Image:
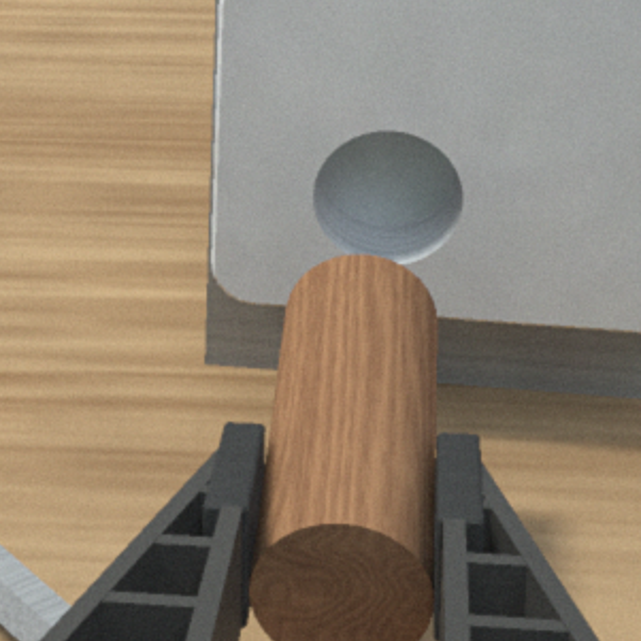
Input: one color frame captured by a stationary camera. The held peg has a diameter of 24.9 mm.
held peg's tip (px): x=360, y=319
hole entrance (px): x=387, y=199
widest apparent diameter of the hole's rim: 150 px
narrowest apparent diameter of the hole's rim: 133 px
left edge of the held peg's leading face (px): x=285, y=314
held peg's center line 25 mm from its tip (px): x=354, y=402
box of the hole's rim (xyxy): [313, 131, 463, 265]
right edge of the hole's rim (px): x=462, y=203
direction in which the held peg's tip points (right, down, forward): [0.18, -0.46, 0.87]
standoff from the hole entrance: 23.2 mm
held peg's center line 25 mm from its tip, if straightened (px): x=355, y=395
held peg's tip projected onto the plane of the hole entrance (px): x=365, y=257
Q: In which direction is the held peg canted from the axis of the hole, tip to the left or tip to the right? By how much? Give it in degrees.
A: 0 degrees
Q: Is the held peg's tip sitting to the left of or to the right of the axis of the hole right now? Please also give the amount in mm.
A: 3.2 mm left
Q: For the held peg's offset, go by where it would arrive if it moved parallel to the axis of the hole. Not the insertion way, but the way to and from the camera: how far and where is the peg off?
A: 11.5 mm too far from the camera
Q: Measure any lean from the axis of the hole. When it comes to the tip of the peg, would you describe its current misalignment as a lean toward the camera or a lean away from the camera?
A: Toward
